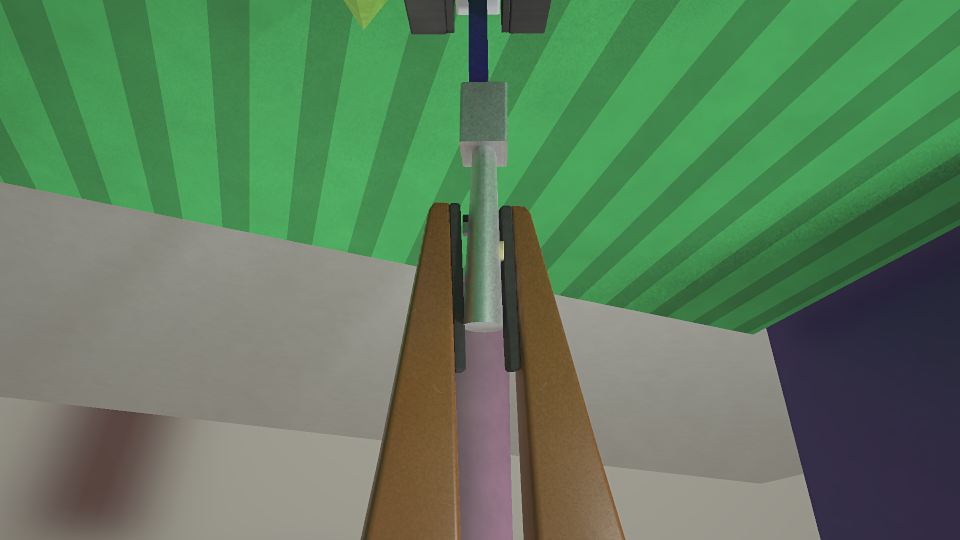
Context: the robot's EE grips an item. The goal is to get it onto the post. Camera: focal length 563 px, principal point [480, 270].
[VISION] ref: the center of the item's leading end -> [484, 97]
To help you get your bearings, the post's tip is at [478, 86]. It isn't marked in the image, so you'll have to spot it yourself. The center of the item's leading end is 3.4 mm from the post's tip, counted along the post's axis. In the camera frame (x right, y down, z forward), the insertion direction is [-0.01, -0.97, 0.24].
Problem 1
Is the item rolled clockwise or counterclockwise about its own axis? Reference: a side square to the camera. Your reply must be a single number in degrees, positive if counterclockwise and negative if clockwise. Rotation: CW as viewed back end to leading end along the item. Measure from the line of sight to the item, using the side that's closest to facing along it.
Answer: 2
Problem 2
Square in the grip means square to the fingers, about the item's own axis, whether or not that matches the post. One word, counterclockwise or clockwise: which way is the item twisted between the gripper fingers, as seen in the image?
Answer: counterclockwise
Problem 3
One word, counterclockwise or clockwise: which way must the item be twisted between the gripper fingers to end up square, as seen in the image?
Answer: clockwise
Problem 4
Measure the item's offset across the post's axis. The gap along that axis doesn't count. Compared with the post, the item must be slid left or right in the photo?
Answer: Left
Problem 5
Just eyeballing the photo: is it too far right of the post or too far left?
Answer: It's too far right.
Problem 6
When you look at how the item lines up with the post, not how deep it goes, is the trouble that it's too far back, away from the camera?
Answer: No
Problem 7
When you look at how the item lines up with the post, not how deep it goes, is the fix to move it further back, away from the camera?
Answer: Yes
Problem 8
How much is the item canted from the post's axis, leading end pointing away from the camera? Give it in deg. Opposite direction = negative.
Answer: -1
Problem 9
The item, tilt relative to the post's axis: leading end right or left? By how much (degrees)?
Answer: right, 1°
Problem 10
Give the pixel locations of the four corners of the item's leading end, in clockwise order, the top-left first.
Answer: [460, 81], [507, 80], [507, 111], [464, 112]
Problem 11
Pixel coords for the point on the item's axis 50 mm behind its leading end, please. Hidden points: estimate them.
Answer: [482, 314]
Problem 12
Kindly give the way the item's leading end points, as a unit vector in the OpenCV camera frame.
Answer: [0.01, -0.97, 0.23]
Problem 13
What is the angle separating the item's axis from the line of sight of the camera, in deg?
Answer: 60°
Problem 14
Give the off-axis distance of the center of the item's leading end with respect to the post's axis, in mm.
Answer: 1.8 mm
